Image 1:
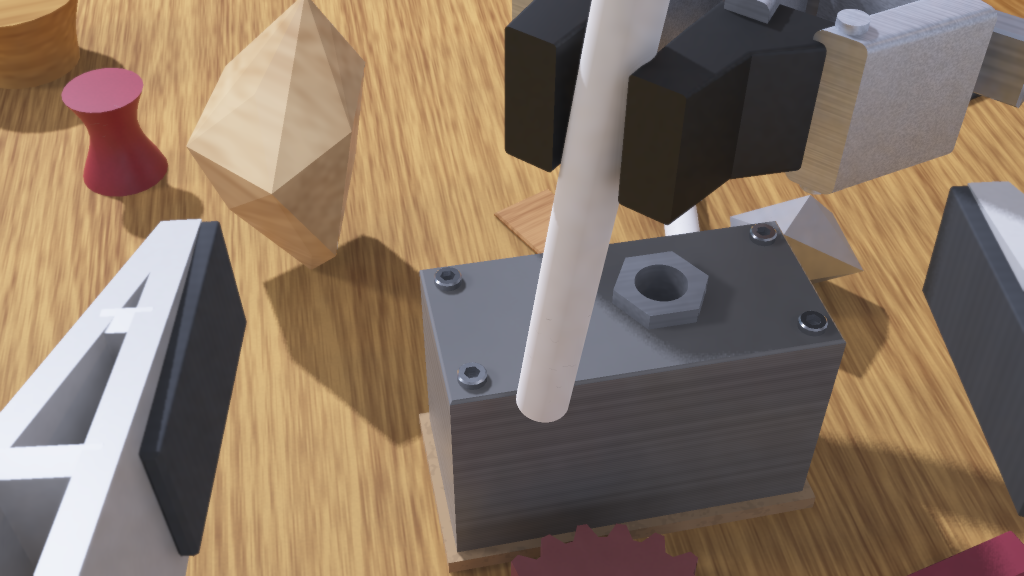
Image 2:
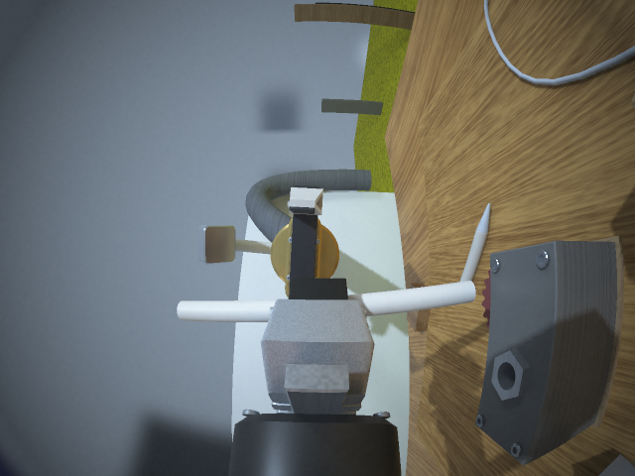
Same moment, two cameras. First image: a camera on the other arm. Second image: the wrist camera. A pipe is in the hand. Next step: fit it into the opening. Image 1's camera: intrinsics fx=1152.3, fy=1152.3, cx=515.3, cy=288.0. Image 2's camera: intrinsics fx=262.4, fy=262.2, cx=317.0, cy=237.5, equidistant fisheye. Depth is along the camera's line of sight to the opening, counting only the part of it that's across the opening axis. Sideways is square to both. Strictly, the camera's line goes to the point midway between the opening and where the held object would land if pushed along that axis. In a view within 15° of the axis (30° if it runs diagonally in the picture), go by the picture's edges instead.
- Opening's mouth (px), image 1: (661, 282)
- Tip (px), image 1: (542, 400)
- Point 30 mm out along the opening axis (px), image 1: (675, 170)
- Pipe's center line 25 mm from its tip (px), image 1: (561, 315)
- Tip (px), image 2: (470, 291)
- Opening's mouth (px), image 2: (506, 376)
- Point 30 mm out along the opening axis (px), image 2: (439, 391)
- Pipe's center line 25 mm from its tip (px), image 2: (421, 298)
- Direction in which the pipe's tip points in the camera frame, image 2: [0.99, -0.09, -0.08]
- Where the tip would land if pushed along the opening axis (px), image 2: (473, 291)
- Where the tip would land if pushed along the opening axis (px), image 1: (542, 407)
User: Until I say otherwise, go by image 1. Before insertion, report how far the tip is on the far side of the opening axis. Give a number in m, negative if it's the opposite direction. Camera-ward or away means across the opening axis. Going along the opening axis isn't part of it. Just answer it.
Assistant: -0.0375
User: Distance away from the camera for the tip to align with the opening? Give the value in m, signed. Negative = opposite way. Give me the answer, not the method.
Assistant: 0.0375
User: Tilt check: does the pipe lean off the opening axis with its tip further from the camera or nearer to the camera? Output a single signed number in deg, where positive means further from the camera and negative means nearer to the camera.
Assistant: 3
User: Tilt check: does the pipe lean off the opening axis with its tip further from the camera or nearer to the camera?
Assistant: Further
